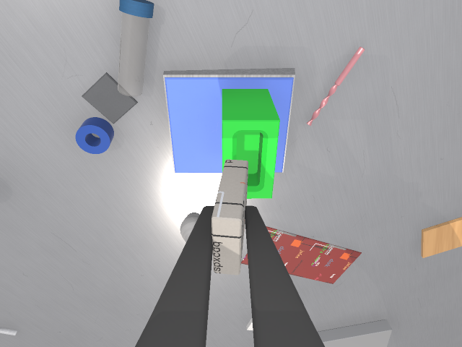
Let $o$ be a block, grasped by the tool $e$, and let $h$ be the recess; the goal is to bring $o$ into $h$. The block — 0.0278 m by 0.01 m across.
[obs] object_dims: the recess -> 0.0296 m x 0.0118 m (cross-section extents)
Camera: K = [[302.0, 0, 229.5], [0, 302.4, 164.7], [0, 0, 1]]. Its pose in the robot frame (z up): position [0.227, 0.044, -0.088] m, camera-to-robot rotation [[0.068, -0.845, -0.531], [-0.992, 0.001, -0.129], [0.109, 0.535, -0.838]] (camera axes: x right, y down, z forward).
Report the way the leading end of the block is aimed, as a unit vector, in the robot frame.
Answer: [0.01, -0.22, -0.98]

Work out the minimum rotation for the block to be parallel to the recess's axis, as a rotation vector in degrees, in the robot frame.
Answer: [8, 0, 0]

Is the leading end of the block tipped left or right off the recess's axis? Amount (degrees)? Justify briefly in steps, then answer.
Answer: Leading end at (236, 185)
30 mm back along its center line: (228, 234)
If it were straight, that would be at (239, 234)
The difference has a component of 10.7 px left
At about 2.73 px/mm, that's 10.7 / 2.73 = 3.9 mm
Its rear end leans asin(3.9 / 30) = 7° that way, so its leading end points right
Final answer: right, 7 deg

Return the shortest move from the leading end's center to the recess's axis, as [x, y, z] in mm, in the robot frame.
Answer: [6.6, -5.7, 0.5]

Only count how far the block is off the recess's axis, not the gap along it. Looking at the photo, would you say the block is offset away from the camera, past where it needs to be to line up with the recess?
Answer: Yes

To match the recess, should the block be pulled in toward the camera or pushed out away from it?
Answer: Pulled in

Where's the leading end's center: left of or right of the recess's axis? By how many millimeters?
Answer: left, 6.8 mm

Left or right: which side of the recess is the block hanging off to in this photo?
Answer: left

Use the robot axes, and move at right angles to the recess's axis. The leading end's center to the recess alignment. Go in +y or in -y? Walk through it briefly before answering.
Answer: Move right ≈ 6.8 mm, along [0.17, -0.98, 0.09]
Move away from the camera ≈ -5.6 mm, along [-0.98, -0.17, 0.01]
y: 6.8 × -0.98 + -5.6 × -0.17 = -5.7 mm
Final answer: -y

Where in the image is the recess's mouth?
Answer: (249, 163)

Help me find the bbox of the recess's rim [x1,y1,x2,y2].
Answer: [235, 134, 263, 188]

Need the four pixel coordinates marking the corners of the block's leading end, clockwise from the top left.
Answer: (226, 159), (247, 160), (245, 209), (226, 207)

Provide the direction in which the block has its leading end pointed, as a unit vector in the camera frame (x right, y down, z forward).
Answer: [0.11, -0.53, 0.84]

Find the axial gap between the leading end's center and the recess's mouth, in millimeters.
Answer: 9.1 mm

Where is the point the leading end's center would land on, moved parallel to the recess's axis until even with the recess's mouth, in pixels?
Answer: (235, 174)
